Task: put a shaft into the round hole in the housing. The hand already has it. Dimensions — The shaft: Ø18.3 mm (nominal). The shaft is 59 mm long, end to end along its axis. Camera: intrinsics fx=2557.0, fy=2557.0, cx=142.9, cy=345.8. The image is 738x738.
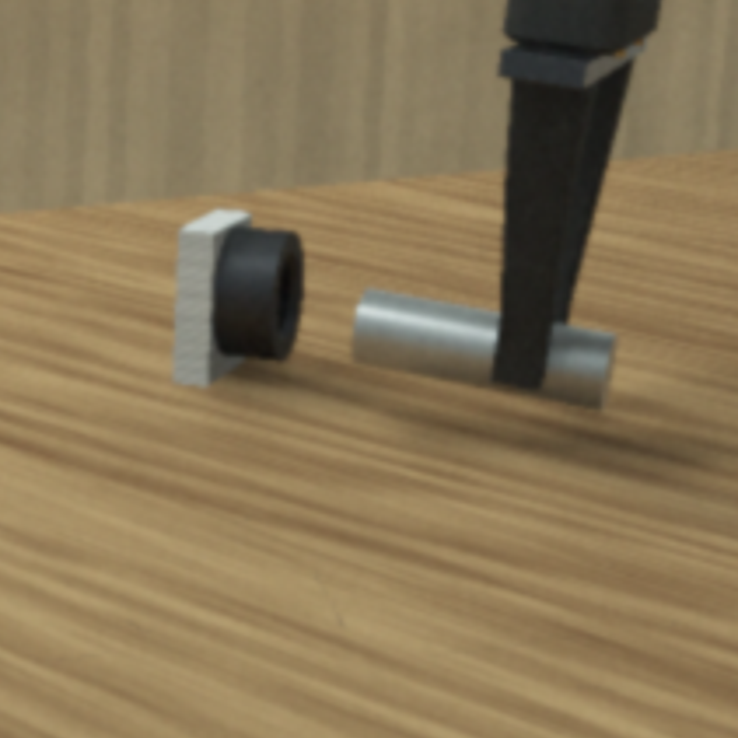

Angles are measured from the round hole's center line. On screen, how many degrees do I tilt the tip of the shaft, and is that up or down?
5°, down
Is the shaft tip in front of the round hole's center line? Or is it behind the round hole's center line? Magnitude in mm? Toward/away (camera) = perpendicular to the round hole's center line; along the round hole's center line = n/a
Hard to tell from this view: probably between 43.0 mm in front and 27.0 mm in front. I'd look again from closer, or from another side.
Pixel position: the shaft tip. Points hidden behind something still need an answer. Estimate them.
[361, 325]
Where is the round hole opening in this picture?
[288, 296]
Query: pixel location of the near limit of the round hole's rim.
[279, 295]
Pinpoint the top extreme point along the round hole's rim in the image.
[292, 259]
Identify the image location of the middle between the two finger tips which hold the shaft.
[526, 371]
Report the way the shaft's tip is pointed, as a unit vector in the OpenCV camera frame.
[-0.94, -0.19, 0.27]
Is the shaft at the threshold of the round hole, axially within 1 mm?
No
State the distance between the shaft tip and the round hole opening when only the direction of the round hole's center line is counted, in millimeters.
27.0
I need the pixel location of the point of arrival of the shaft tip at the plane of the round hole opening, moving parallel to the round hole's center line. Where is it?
[252, 315]
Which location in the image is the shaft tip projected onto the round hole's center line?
[392, 306]
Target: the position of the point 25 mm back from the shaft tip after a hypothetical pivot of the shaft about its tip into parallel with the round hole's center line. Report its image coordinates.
[465, 335]
